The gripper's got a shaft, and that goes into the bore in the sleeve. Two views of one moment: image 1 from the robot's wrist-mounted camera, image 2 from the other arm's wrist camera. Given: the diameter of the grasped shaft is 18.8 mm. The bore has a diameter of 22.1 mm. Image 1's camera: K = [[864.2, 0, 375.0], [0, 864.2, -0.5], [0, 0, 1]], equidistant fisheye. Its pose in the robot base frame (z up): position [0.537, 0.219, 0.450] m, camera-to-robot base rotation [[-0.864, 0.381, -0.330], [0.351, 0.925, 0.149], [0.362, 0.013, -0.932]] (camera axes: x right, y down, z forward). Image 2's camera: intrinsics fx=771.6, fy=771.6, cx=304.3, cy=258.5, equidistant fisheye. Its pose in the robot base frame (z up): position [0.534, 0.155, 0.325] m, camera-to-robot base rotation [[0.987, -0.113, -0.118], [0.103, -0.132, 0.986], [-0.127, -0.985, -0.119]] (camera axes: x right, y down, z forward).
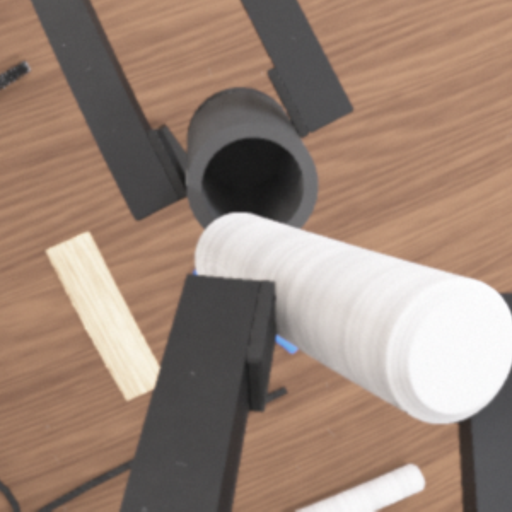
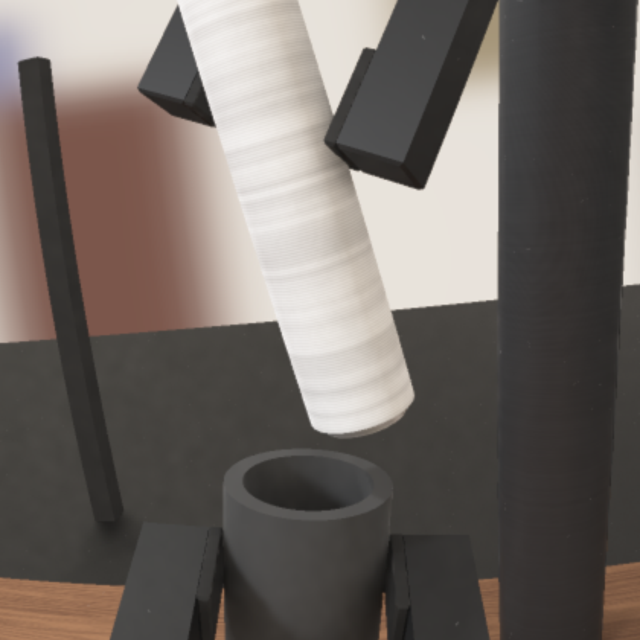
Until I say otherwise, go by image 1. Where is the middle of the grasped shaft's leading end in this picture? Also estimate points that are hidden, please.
[235, 256]
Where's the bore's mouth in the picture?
[252, 187]
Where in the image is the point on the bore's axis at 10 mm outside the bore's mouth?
[256, 200]
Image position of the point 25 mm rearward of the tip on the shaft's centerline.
[280, 277]
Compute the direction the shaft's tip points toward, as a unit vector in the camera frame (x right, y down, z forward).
[-0.47, 0.12, 0.88]
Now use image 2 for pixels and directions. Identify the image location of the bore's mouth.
[308, 481]
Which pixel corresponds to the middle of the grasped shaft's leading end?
[365, 417]
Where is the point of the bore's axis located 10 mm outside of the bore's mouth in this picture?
[310, 426]
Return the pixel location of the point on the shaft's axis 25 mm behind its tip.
[325, 285]
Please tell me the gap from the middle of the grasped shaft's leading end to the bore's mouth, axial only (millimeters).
8.4
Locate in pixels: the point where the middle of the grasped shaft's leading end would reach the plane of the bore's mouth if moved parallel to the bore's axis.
[362, 461]
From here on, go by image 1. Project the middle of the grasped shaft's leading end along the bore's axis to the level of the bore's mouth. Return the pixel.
[233, 243]
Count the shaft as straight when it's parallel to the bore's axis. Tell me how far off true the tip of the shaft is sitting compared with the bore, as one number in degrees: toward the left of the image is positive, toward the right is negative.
17°
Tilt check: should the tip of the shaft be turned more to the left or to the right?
right
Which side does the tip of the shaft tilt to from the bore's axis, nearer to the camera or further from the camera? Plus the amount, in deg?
8° further
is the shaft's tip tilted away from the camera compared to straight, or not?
yes
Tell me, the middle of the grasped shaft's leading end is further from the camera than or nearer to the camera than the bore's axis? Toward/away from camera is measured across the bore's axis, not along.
further
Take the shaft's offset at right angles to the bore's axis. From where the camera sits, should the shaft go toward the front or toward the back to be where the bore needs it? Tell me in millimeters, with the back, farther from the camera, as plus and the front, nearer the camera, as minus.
-11.5 mm
